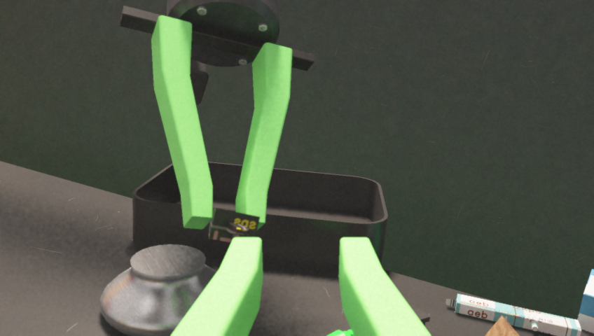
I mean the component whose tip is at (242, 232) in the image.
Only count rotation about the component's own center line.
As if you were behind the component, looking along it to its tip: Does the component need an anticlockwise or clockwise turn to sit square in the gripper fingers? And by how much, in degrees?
clockwise, 5.1 degrees

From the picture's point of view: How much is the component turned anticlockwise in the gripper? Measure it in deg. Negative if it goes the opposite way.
-5.1

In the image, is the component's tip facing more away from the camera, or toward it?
toward
